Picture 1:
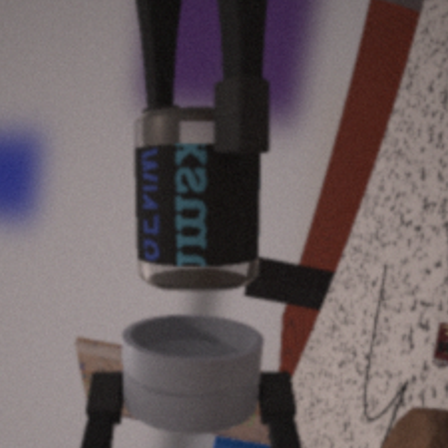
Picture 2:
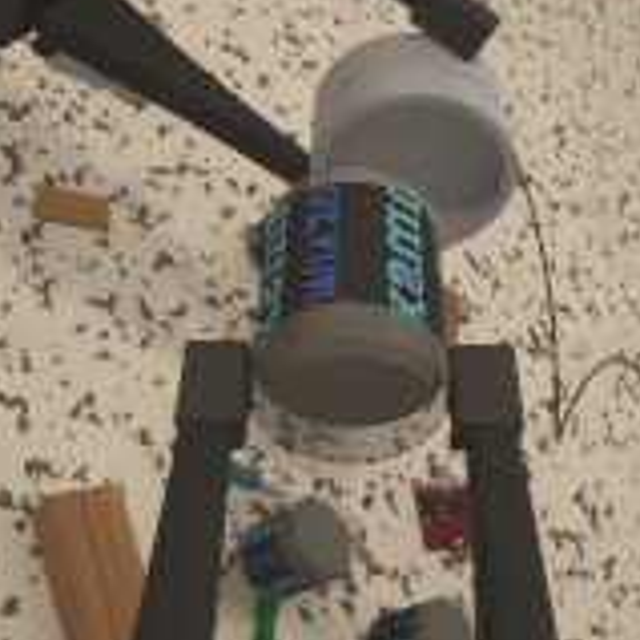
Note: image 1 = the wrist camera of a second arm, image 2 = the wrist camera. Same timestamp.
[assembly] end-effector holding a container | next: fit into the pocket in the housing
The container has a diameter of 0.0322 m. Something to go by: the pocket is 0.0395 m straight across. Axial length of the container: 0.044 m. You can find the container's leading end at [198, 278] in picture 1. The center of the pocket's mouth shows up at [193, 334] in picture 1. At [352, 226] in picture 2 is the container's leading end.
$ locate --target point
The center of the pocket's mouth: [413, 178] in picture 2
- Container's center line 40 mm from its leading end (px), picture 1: [197, 129]
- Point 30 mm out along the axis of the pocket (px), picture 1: [197, 238]
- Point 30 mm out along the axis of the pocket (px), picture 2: [419, 285]
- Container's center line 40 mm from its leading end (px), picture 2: [349, 394]
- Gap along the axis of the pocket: 20.7 mm
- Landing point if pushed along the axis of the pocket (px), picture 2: [352, 155]
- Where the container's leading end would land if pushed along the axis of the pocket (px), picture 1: [195, 350]
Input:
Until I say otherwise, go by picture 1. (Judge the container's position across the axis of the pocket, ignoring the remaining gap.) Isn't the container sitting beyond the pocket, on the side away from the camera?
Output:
No
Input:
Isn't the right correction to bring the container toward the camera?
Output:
No
